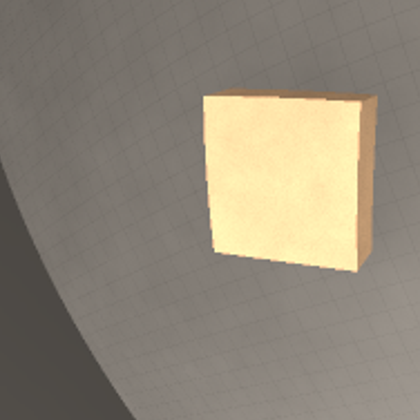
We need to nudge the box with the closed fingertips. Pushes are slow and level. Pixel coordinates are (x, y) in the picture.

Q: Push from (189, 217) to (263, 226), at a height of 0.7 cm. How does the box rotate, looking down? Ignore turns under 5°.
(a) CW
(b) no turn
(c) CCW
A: c
